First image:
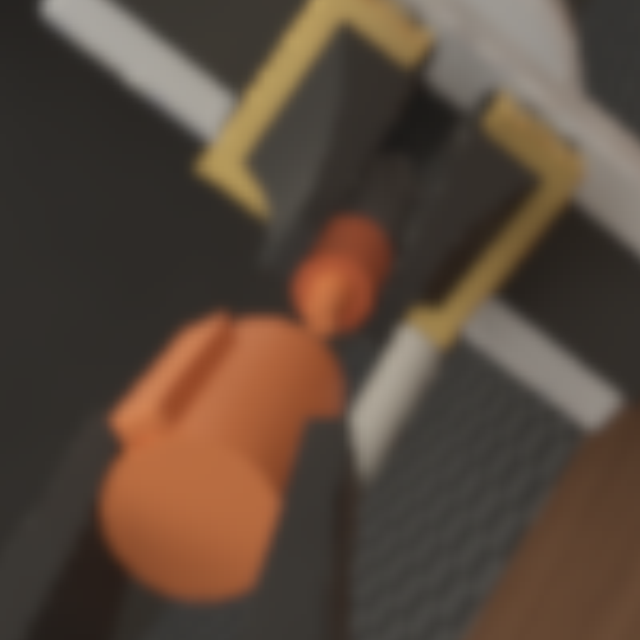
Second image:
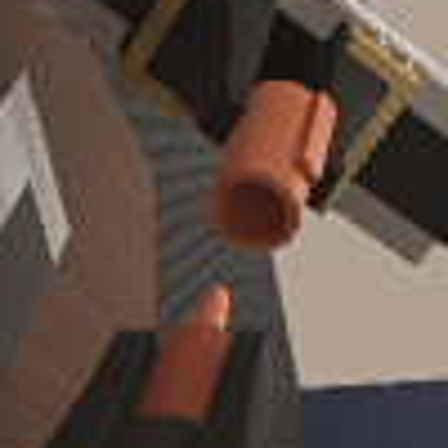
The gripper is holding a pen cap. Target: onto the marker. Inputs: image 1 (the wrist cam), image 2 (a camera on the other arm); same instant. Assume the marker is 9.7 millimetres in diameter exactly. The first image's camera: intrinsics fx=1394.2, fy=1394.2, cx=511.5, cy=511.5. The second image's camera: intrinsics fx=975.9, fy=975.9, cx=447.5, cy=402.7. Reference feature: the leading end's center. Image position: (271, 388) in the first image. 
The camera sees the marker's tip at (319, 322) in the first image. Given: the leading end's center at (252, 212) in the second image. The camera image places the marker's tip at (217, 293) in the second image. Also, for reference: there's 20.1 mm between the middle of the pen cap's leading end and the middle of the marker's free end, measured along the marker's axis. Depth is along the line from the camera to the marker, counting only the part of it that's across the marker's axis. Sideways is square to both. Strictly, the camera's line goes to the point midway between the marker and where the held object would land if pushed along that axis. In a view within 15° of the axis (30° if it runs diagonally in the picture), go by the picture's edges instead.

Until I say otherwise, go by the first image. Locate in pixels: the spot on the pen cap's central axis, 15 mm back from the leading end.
(234, 450)
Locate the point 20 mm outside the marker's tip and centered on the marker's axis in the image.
(288, 388)
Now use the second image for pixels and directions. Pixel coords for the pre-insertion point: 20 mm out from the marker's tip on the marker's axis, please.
(242, 207)
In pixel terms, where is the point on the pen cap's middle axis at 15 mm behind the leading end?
(269, 160)
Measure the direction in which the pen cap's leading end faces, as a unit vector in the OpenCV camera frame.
[-0.03, 0.68, -0.73]
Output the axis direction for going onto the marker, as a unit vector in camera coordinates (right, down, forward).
[-0.01, 0.70, -0.72]
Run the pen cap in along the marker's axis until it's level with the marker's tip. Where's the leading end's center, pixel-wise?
(228, 299)
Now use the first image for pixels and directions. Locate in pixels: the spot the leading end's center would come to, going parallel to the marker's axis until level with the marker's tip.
(305, 322)
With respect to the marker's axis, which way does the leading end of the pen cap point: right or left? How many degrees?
2° right
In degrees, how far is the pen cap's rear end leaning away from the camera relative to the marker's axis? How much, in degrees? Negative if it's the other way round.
+1
